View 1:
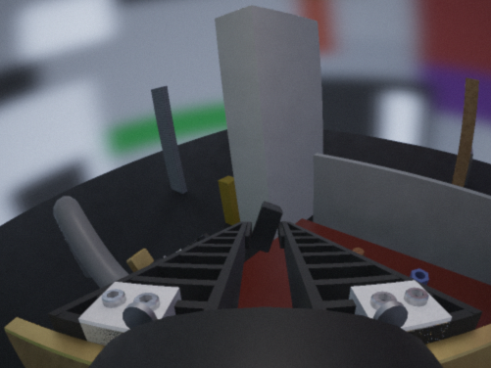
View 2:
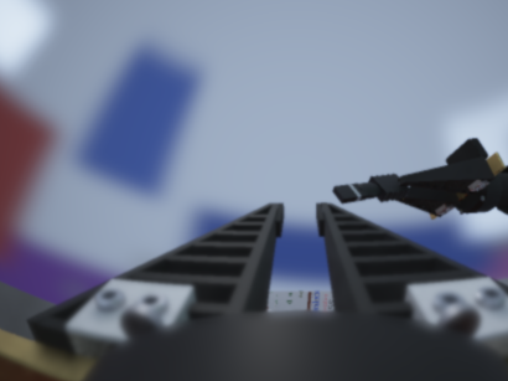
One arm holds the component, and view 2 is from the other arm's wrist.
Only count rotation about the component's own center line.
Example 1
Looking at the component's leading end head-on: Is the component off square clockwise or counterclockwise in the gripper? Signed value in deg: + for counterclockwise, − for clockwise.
19
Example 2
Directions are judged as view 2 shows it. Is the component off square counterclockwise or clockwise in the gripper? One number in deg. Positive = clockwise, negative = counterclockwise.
-19
